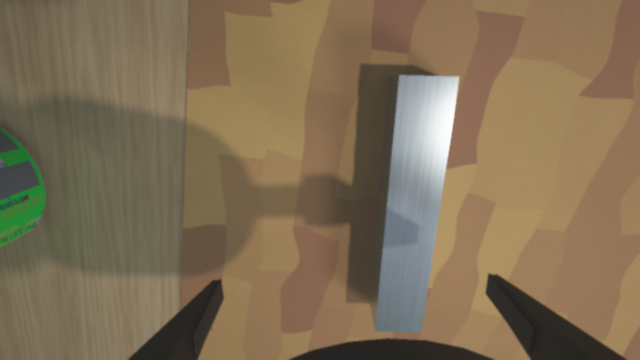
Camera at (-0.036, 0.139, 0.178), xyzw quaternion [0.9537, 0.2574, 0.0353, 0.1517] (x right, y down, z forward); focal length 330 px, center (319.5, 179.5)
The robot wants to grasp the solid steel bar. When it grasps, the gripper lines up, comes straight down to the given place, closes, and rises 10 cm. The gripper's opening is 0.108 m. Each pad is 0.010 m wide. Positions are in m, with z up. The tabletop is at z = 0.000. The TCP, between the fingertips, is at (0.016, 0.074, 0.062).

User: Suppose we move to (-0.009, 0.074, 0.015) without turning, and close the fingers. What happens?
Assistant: A finger hits the solid steel bar on the way in.

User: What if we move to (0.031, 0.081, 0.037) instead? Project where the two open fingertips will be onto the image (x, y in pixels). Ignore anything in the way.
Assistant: (271, 257) and (495, 252)

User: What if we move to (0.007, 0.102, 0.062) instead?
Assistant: (232, 224) and (515, 217)

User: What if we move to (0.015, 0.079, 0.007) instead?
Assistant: (252, 220) and (443, 215)

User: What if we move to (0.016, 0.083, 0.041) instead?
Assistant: (244, 244) and (477, 239)

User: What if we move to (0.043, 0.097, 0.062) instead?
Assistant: (307, 275) and (576, 269)

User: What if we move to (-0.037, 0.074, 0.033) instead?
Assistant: (138, 201) and (366, 195)

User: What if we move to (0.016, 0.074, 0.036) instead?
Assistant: (238, 254) and (460, 249)
